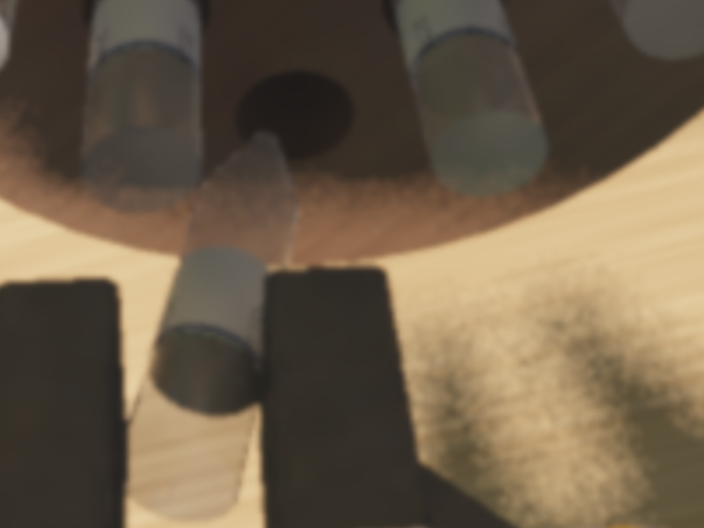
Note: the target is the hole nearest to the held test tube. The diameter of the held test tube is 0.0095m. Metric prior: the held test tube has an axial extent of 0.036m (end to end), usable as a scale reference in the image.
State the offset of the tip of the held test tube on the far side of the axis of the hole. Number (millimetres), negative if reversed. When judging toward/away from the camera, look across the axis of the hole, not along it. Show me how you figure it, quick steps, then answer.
Leading end at (265, 141), hole at (294, 117)
Gap along the axis ≈ 0.4 mm
Pushed straight in, it lands at (265, 137)
Its miss has a component of 17.4 px further from the camera
Scale that way ≈ 7.52 px/mm
Offset = 17.4 / 7.52 = 2.3 mm
Answer: +2.3
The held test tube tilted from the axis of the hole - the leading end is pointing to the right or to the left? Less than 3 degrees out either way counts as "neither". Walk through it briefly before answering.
Leading end at (265, 141)
30 mm back along its center line: (195, 410)
If it were straight, that would be at (288, 421)
The difference has a component of 92.3 px to the left
At about 12.78 px/mm, that's 92.3 / 12.78 = 7.2 mm
Its back end leans asin(7.2 / 30) = 14° that way, so its leading end points to the right
Answer: Right
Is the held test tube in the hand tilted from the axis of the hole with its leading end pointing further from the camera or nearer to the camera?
Further
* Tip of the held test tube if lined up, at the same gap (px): (295, 120)
